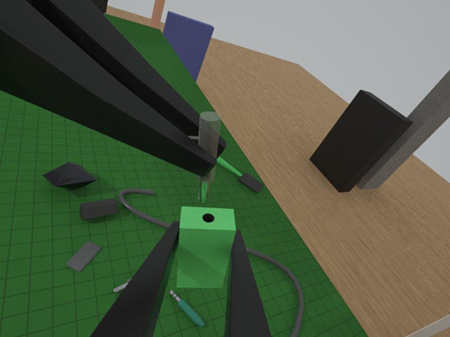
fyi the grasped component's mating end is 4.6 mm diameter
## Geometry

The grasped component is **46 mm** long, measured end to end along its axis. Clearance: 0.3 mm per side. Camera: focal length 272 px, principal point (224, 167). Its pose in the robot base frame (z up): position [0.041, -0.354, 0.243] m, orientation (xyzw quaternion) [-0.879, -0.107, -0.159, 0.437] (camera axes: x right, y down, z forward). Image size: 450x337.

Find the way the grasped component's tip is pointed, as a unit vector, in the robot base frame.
[0.27, 0.01, -0.96]

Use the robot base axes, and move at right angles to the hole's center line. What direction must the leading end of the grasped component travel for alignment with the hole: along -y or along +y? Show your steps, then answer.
Move right ≈ 3.6 mm, along [0.97, 0.01, 0.25]
Move to the far side ≈ -10.5 mm, along [-0.01, 1.00, 0.00]
y: 3.6 × 0.01 + -10.5 × 1.0 = -10.5 mm
So: -y

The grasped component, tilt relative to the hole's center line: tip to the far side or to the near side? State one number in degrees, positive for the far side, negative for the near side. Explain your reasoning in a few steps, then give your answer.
Tip at (203, 200)
30 mm back along its center line: (207, 149)
If it were straight, that would be at (209, 149)
The difference has a component of 0.4 px to the near side
At about 1.3 px/mm, that's 0.4 / 1.3 = 0.3 mm
Its tail end leans asin(0.3 / 30) = 1° that way, so its tip points to the far side
So: 1

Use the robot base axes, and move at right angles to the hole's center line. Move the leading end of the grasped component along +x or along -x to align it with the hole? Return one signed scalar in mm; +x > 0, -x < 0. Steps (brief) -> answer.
Move right ≈ 3.6 mm, along [0.97, 0.01, 0.25]
Move to the far side ≈ -10.5 mm, along [-0.01, 1.00, 0.00]
x: 3.6 × 0.97 + -10.5 × -0.01 = 3.6 mm
So: 3.6

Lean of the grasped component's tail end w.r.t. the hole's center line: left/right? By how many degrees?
Left, 1 degree

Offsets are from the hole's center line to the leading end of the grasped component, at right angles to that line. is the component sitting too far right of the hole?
no

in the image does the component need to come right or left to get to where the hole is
right

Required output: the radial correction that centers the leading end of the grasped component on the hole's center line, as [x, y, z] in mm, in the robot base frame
[3.6, -10.4, 0.9]

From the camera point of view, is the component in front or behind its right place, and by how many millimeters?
Behind, 10.5 mm

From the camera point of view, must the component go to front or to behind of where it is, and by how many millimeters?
To front, 10.5 mm
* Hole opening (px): (208, 217)
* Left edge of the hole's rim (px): (202, 217)
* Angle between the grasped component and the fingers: 65 degrees
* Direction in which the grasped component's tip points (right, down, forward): [-0.11, 0.79, 0.61]

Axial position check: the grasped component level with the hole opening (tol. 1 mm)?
Yes
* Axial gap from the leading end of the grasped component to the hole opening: 0.4 mm
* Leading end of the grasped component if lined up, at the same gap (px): (208, 217)
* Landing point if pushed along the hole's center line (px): (203, 201)
